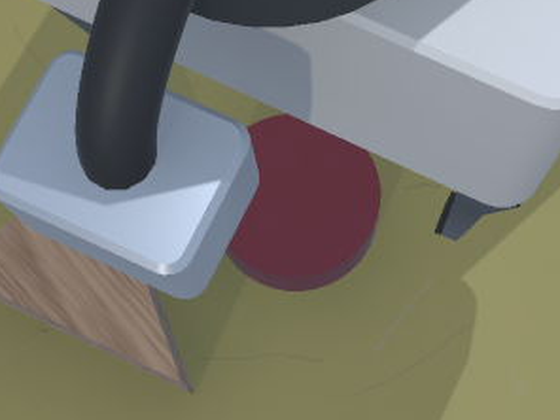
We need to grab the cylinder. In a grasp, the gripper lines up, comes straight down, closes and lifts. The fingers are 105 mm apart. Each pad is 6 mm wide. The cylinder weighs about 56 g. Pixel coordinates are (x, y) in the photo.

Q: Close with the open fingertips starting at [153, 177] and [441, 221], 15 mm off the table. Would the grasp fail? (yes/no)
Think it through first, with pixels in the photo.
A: Way in: clear.
The fingers overlap it by 6 mm from their tips.
Width at the pads: 60 mm
Once gripped, the pads press on it head-on.
Weight: about 56 g
Center of mass: [295, 203], 1 mm horizontally from the middle of where it's gripped
The pads can hold that.
Answer: no
